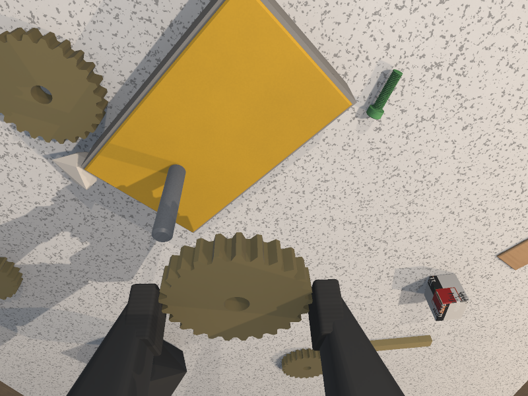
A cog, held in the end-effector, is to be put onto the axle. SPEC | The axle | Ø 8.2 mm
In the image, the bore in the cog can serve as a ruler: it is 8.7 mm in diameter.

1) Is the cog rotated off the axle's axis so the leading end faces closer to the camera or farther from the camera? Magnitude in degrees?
0°
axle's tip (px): [161, 237]
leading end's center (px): [237, 281]
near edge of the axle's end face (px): [161, 231]
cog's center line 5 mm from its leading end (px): [236, 294]
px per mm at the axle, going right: 2.7
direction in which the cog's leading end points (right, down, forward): [-0.04, -0.66, 0.75]
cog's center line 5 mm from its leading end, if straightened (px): [236, 294]
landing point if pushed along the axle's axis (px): [237, 238]
